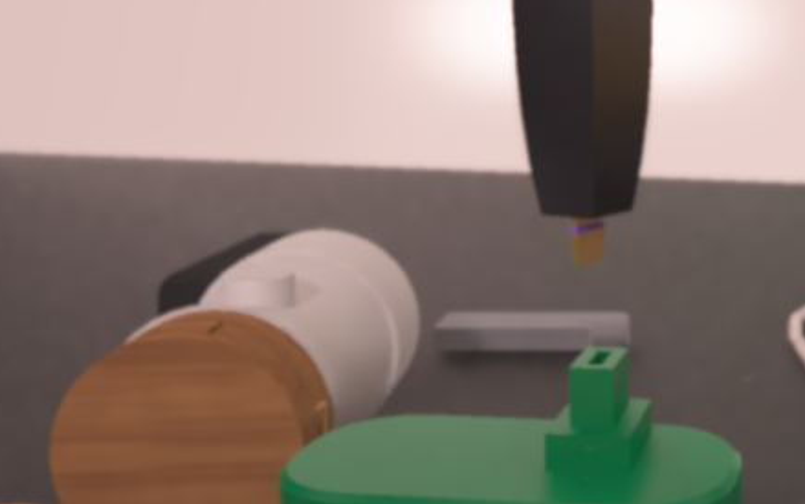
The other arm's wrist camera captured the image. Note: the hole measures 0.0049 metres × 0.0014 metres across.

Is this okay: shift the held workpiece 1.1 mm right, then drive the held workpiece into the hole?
Not yet. Twist the held workpiece 24° counterclockwise, as seen from its rear end. Then make that move, and slide it straight in.
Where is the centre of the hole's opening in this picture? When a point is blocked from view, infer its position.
(599, 357)
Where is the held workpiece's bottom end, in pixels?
(588, 262)
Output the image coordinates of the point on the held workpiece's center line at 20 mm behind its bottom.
(584, 58)
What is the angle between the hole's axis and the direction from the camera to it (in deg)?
75°
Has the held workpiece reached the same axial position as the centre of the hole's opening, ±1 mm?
no
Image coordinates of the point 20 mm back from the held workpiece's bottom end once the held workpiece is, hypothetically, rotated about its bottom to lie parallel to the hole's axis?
(586, 58)
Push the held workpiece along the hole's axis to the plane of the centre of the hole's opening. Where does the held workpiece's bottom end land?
(589, 358)
